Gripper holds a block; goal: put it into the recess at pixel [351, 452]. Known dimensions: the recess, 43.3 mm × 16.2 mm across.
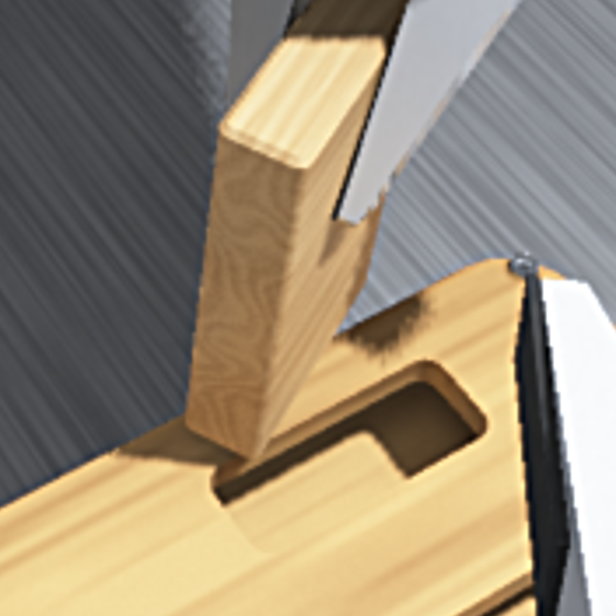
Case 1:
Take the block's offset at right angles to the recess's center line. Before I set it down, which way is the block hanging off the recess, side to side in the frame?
Left

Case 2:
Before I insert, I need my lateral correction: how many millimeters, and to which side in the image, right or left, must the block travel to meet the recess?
13.8 mm, right

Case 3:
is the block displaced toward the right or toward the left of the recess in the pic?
toward the left

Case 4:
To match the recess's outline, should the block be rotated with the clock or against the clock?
with

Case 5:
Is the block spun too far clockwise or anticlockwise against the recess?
anticlockwise

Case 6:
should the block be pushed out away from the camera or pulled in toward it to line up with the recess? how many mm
pulled in toward the camera, 13.0 mm

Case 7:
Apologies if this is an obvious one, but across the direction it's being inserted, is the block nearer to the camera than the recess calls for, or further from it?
further

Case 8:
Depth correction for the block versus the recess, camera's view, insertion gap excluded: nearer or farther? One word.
nearer
